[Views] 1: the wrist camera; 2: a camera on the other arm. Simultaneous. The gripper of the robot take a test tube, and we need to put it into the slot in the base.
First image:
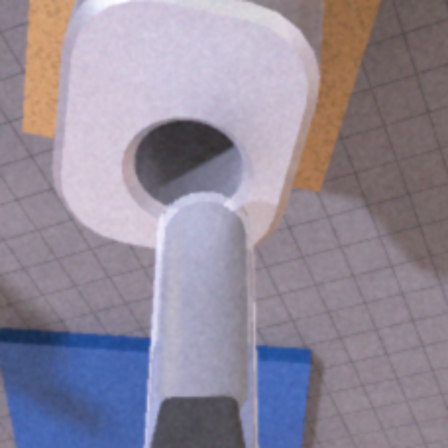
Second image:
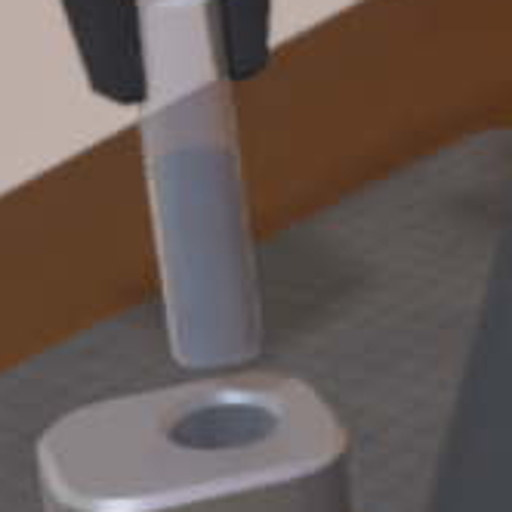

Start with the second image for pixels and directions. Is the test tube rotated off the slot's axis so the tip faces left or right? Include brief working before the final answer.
Tip at (218, 353)
50 mm back along its center line: (173, 21)
If it were straight, that would be at (188, 26)
The difference has a component of 13.6 px left
At about 7.39 px/mm, that's 13.6 / 7.39 = 1.8 mm
Its tail end leans asin(1.8 / 50) = 2° that way, so its tip points right
So: Right
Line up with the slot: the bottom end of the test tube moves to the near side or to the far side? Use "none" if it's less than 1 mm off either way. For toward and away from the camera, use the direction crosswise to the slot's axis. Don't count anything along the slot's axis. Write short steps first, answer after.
The second image: tip at (218, 353), slot at (223, 418)
The first image: tip at (205, 226), slot at (187, 174)
Let g be the gap along the axis, d the offset away from the second image's camera, and s the offset to the right in the second image
s ≈ 0.3 mm
In the second image it looks 9.6 mm out along the axis: 0.89 g + 0.46 d = 9.6
In the first image it looks 3.5 mm across the axis (right is positive): 0.97 d - 0.24 s = 3.5
Solving: g = 8.9 mm, d = 3.7 mm
So: Near side
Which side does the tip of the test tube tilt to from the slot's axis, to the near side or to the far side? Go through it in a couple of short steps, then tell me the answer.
If it were straight, the test tube would be seen about 65° from end-on
It's seen about 68° from end-on
Its tail end leans 68 - 65 = 3° to the far side, so its tip points to the near side
So: Near side
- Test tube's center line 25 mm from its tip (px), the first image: (203, 359)
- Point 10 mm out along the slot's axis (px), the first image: (180, 221)
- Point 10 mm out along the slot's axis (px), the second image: (217, 357)
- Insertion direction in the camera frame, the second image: [0.00, 0.93, 0.37]
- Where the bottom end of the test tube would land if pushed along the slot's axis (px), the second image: (224, 407)
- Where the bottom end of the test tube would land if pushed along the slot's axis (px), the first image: (211, 185)
